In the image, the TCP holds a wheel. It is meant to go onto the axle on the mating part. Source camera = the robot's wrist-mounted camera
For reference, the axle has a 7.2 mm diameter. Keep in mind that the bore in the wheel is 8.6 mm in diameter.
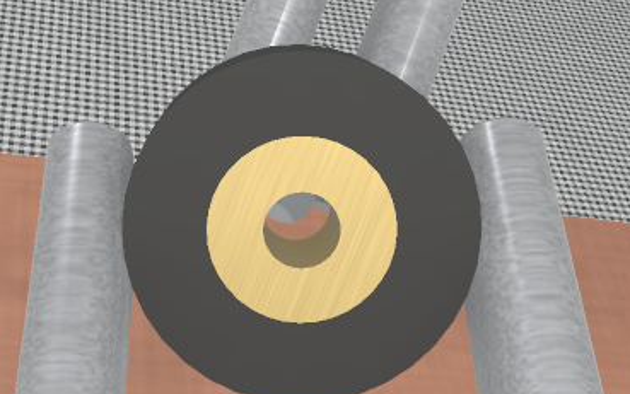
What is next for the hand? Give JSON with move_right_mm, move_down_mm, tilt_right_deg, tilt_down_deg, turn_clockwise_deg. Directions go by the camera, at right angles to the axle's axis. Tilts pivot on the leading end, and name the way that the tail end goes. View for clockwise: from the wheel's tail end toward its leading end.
{"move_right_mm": -1.0, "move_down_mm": -0.8, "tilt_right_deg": -2, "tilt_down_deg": -1, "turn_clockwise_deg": 0}
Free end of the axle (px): (286, 194)
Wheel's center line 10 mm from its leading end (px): (300, 223)
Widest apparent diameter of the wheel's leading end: 323 px
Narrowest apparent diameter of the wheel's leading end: 315 px
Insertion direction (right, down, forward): [0.03, -0.10, 1.00]
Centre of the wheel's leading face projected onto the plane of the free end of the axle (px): (294, 200)
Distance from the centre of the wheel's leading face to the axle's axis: 1 mm
